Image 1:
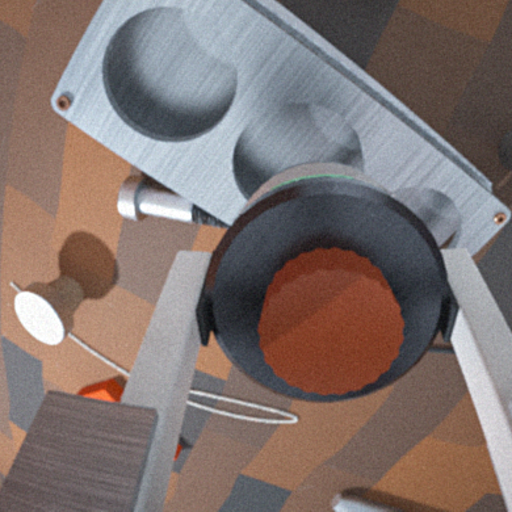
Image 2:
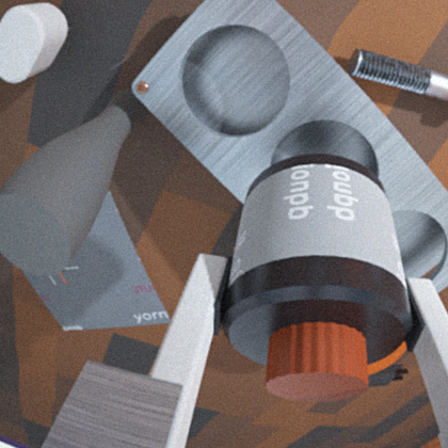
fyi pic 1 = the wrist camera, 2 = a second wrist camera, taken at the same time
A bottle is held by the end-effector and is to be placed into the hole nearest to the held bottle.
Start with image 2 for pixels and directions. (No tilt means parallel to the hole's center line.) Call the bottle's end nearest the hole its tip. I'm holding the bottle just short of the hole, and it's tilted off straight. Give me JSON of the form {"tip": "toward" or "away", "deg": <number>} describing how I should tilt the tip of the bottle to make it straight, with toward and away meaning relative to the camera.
{"tip": "away", "deg": 22}
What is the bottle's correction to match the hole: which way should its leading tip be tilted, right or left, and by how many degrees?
Left, 2 degrees
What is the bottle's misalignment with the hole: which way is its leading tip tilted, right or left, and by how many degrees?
Right, 2 degrees
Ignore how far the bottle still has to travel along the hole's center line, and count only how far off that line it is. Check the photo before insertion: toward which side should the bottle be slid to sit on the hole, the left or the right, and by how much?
The right, 4.0 mm
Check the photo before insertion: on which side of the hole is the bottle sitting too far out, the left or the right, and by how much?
The left, 4.0 mm
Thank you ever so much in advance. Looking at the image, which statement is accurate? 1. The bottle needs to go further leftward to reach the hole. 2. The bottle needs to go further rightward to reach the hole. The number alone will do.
2
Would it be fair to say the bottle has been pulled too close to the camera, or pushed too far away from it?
pulled
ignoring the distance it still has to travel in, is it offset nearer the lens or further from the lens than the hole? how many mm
nearer the lens, 2.7 mm
